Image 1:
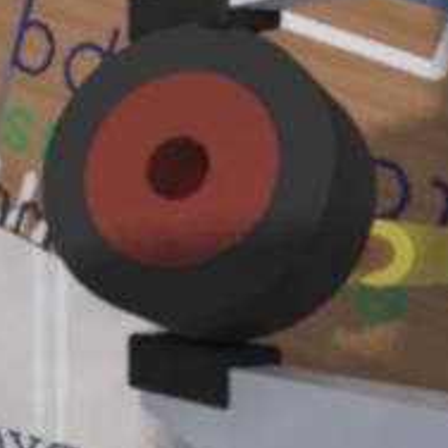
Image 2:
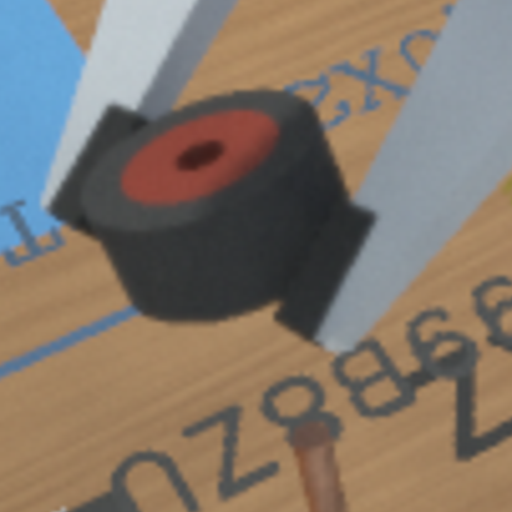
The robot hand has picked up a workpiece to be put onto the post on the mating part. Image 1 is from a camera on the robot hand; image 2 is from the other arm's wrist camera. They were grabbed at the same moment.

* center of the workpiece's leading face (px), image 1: (232, 204)
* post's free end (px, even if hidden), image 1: (317, 250)
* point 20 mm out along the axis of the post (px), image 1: (267, 249)
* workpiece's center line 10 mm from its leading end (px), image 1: (197, 181)
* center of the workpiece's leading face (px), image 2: (242, 252)
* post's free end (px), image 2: (310, 435)
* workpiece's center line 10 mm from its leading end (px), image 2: (215, 190)
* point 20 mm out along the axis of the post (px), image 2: (286, 333)
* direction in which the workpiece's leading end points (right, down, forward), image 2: [0.26, 0.81, 0.52]
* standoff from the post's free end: 32 mm
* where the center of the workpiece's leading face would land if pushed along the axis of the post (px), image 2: (284, 423)
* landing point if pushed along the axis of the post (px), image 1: (317, 214)

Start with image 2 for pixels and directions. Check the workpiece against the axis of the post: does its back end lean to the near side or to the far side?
far side

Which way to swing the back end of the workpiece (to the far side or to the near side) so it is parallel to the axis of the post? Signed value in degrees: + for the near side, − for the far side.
8.3

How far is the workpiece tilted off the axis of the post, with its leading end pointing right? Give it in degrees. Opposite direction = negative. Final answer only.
8.5

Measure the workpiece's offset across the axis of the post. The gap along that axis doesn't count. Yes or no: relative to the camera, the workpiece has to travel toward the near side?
Yes

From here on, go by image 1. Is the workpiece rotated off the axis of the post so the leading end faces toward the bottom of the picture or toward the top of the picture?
down

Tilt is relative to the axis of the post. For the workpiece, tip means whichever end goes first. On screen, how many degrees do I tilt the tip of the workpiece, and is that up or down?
11.7°, up
